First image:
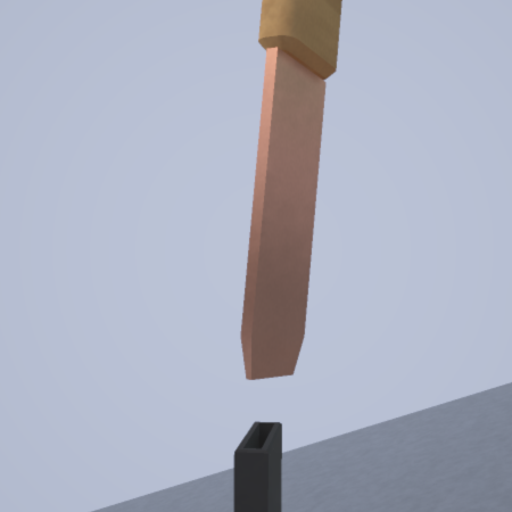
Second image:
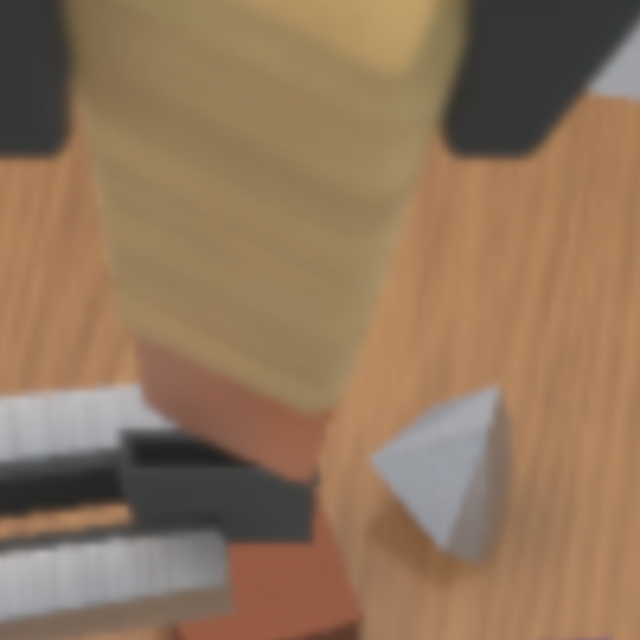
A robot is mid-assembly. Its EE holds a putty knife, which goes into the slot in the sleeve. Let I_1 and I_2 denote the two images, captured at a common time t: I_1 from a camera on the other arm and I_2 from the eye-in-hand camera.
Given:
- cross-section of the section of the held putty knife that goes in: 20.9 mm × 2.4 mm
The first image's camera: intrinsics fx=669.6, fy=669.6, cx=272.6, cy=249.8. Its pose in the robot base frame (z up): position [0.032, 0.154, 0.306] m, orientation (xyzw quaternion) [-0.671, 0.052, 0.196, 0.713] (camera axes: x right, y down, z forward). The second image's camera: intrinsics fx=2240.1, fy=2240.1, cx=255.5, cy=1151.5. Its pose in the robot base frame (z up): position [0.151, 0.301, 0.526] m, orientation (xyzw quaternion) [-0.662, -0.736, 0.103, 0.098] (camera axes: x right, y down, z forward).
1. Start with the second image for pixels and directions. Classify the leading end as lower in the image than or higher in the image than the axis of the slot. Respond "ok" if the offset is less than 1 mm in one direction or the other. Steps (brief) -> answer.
Leading end at (230, 445), slot at (219, 452)
Gap along the axis ≈ 10.9 mm
Pushed straight in, it lands at (231, 467)
Its miss has a component of 15.2 px toward the bottom of the picture
Scale that way ≈ 8.29 px/mm
Offset = 15.2 / 8.29 = 1.8 mm
Answer: lower
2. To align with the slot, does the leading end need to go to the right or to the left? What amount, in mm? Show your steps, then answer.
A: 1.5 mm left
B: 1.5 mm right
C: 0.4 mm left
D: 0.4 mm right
Leading end at (230, 445), slot at (219, 452)
Gap along the axis ≈ 10.9 mm
Pushed straight in, it lands at (231, 467)
Its miss has a component of 12.3 px to the right
Scale that way ≈ 8.14 px/mm
Offset = 12.3 / 8.14 = 1.5 mm
Answer: A
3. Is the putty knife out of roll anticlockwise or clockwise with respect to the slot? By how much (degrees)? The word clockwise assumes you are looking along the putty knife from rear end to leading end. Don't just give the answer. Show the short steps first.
Across its leading end, its midline runs from (167, 415) to (292, 474)
Matched to the slot, that would run from (161, 445) to (298, 445)
So it's rolled about 24° clockwise
Answer: clockwise, 24°
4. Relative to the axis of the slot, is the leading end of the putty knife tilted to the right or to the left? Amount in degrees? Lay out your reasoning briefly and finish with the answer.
Leading end at (230, 445)
50 mm back along its center line: (235, 360)
If it were straight, that would be at (222, 316)
The difference has a component of 12.6 px to the right
At about 10.43 px/mm, that's 12.6 / 10.43 = 1.2 mm
Its rear end leans asin(1.2 / 50) = 1° that way, so its leading end points to the left
Answer: left, 1°
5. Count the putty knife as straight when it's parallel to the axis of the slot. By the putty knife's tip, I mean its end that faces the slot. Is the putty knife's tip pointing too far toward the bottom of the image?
No
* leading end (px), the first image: (270, 377)
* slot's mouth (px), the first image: (260, 434)
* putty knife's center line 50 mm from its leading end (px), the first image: (292, 127)
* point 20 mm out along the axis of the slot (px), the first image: (260, 331)
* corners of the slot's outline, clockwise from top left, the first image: (259, 422), (274, 423), (261, 448), (243, 448)
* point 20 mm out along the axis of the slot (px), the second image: (215, 409)
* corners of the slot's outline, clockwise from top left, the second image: (130, 438), (308, 438), (308, 465), (130, 465)
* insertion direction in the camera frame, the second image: [0.00, -0.07, 1.00]
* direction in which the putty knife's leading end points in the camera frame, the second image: [-0.02, -0.15, 0.99]
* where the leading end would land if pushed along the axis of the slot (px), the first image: (270, 433)
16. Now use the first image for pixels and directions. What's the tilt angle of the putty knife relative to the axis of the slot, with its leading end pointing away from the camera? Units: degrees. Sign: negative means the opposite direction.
-1
